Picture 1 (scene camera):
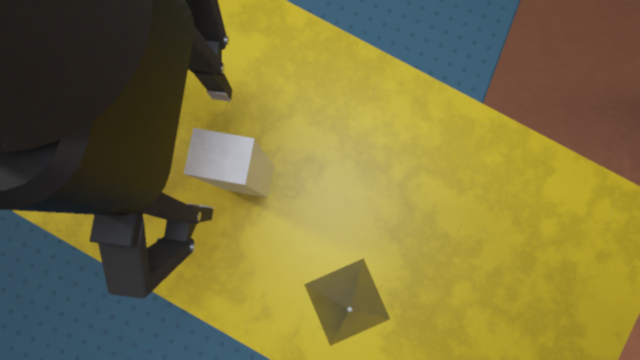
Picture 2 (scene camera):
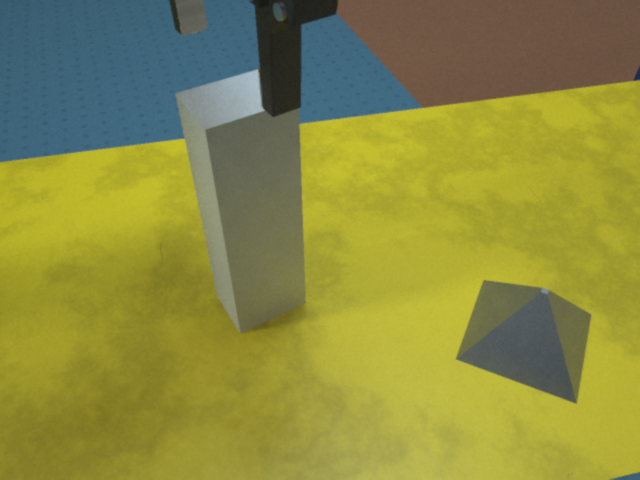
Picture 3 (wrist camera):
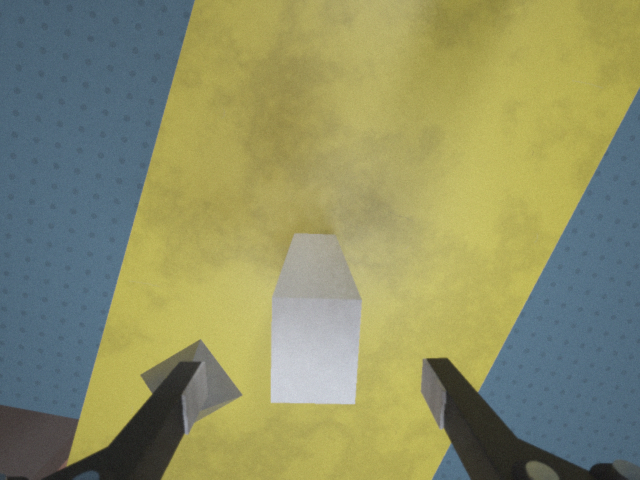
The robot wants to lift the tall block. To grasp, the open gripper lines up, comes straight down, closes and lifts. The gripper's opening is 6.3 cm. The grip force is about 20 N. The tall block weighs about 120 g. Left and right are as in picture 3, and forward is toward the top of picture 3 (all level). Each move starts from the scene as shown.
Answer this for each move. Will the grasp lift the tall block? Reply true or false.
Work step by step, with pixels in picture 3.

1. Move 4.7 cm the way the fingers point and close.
Open fingertips: (242, 311) and (385, 309)
Their height above the table: 8.9 cm
Way in: clear.
The fingers overlap it by 3.3 cm from their tips.
Width at the pads: 2.9 cm
Once gripped, the pads press on it head-on.
Weight: about 120 g
Center of mass: (314, 289), 0.1 cm horizontally from the middle of where it's gripped
The pads can hold that.
Answer: true

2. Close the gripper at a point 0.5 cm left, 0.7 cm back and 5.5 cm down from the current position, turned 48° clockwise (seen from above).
Open fingertips: (256, 270) and (347, 363)
Their height above the table: 8.2 cm
Way in: clear.
The fingers overlap it by 4.1 cm from their tips.
They meet a corner or a slope.
That's too steep for friction to hold.
Answer: false

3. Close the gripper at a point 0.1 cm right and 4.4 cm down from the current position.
Open fingertips: (243, 313) and (388, 311)
Their height above the table: 9.2 cm
Way in: clear.
The fingers overlap it by 3.1 cm from their tips.
Width at the pads: 2.9 cm
Once gripped, the pads press on it head-on.
Weight: about 120 g
Center of mass: (314, 289), 0.1 cm horizontally from the middle of where it's gripped
The pads can hold that.
Answer: true

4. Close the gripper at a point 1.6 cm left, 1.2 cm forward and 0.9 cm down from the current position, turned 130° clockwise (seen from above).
Open fingertips: (205, 394) and (328, 248)
Their height above the table: 12.7 cm
Way in: clear.
Between the pads: nothing. They close 0.4 cm short of it.
Answer: false

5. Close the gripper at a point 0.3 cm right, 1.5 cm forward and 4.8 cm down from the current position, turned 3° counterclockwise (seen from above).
Open fingertips: (248, 283) and (392, 273)
Their height above the table: 8.9 cm
Way in: clear.
The fingers overlap it by 3.4 cm from their tips.
Width at the pads: 2.9 cm
Once gripped, the pads press on it head-on.
Weight: about 120 g
Center of mass: (314, 289), 1.7 cm horizontally from the middle of where it's gripped
The pads can hold that.
Answer: true
